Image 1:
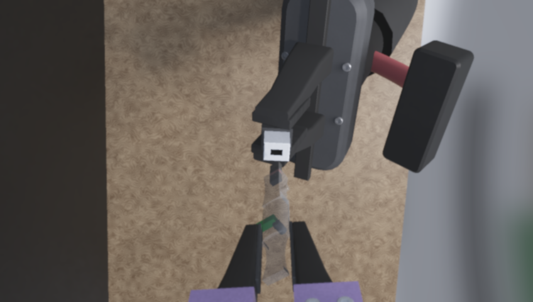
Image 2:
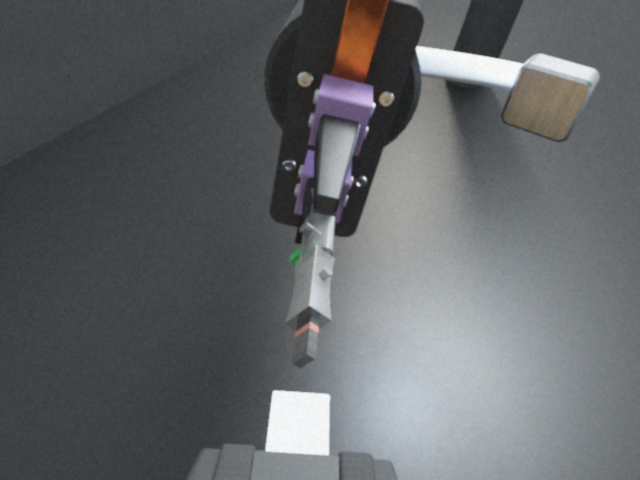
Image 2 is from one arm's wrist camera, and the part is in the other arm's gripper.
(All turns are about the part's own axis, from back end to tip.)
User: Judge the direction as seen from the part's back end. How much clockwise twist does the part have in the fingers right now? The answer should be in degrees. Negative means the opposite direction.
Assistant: -31

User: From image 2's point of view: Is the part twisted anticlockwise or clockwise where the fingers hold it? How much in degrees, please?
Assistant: clockwise, 31 deg

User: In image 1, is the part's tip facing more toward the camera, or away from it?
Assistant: away

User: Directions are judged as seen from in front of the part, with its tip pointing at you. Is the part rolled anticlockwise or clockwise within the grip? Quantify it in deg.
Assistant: clockwise, 31 deg
